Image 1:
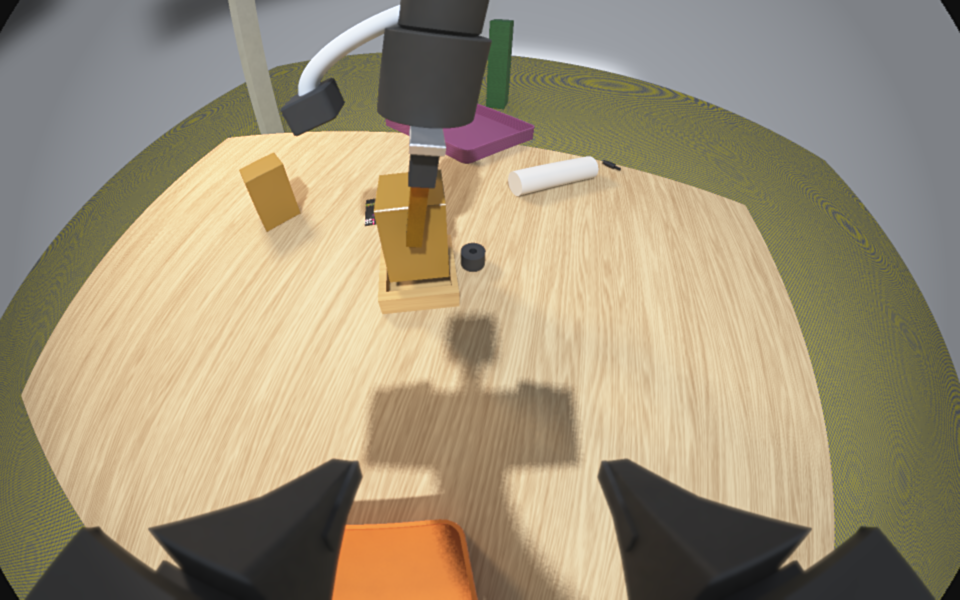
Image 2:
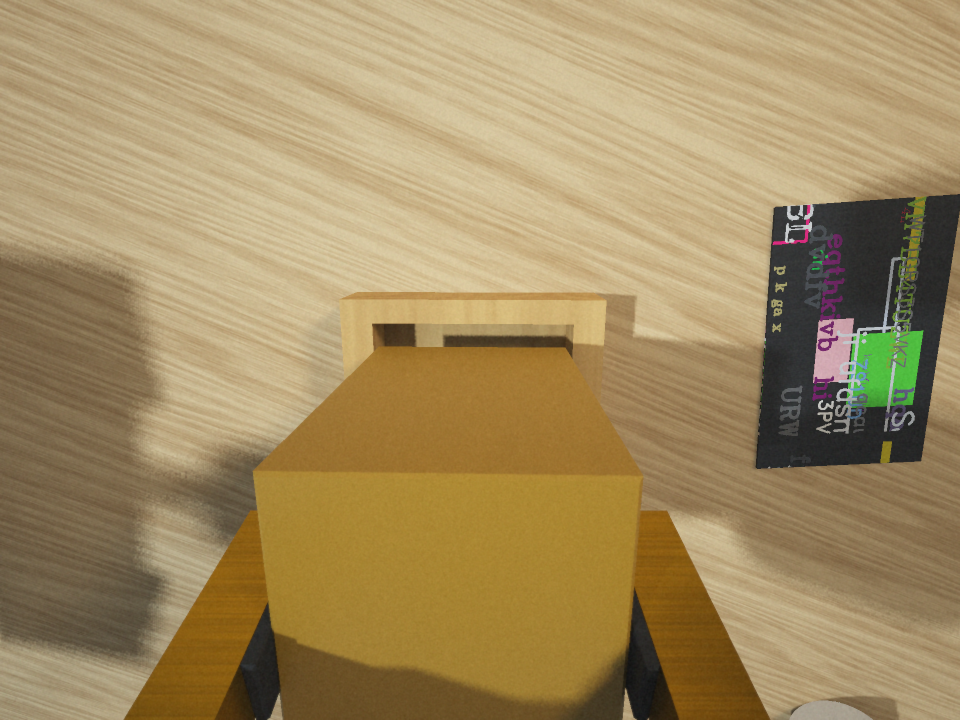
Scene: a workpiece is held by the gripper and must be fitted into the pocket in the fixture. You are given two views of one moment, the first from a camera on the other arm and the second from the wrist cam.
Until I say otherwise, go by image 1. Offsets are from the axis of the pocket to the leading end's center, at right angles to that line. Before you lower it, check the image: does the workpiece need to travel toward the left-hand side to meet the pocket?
Yes
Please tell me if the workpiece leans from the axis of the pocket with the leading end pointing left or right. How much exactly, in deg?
0°
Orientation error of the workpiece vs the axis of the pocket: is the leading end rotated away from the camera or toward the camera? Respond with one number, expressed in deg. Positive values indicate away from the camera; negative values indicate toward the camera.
0
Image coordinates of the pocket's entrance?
(417, 264)
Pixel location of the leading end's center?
(418, 259)
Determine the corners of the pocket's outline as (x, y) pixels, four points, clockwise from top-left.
(387, 246), (446, 241), (451, 285), (385, 292)
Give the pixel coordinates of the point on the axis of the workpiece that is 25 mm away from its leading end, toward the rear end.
(415, 238)
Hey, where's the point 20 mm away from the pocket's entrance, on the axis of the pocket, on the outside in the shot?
(415, 248)
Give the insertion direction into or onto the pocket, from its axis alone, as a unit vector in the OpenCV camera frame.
[-0.03, 0.62, 0.78]
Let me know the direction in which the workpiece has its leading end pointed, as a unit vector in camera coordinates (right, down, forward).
[-0.03, 0.62, 0.78]
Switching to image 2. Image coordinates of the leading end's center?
(472, 433)
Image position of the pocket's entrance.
(472, 419)
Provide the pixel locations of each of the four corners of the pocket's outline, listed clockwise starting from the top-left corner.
(372, 323), (573, 324), (565, 507), (381, 504)
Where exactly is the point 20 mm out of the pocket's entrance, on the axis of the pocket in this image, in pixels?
(469, 446)
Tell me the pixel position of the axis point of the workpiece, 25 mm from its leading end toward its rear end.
(467, 473)
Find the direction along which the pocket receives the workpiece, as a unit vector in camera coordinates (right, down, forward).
[0.03, -0.24, 0.97]
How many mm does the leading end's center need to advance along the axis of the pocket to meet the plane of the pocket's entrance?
7 mm
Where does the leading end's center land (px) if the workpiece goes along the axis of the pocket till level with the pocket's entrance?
(473, 424)
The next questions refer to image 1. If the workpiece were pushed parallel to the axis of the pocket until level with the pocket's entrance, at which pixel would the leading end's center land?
(419, 264)
